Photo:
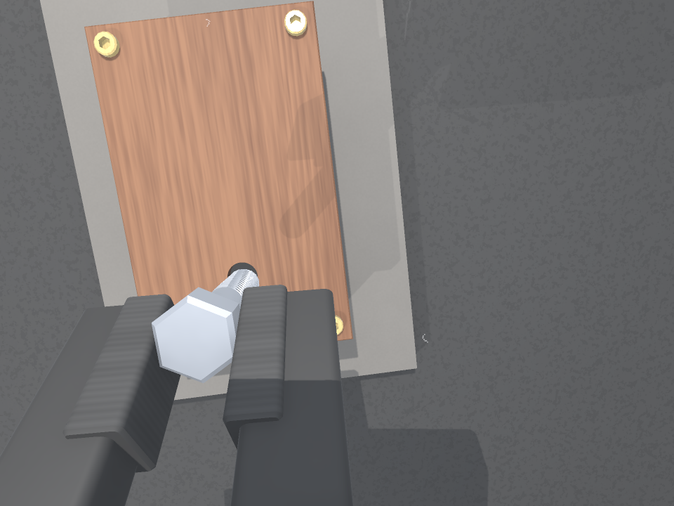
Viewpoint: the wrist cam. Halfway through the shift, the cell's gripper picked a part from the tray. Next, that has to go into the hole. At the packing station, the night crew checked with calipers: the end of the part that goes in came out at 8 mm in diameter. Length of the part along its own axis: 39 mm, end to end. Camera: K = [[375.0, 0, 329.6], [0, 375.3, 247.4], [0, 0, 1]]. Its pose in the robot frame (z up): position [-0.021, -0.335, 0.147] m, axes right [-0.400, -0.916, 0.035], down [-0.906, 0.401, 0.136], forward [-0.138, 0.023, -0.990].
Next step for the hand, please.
Shift the part 3.2 mm to the left and 1.4 mm toward the bottom of the picture. Then slide it straight in.
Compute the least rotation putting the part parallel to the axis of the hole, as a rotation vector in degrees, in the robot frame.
[0, 0, 0]
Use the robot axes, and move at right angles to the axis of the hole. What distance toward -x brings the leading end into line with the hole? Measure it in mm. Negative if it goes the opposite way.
0.0
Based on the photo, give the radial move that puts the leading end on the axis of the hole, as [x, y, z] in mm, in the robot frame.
[0.0, 3.5, 0.0]
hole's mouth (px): (242, 277)
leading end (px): (244, 283)
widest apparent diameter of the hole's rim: 30 px
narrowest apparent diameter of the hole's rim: 29 px
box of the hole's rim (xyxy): [227, 262, 257, 291]
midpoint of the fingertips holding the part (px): (215, 314)
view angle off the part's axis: 17°
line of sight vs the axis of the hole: 16°
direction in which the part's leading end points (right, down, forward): [-0.03, -0.14, 0.99]
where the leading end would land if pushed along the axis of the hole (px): (253, 272)
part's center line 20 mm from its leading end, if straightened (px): (225, 306)
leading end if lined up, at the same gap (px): (231, 289)
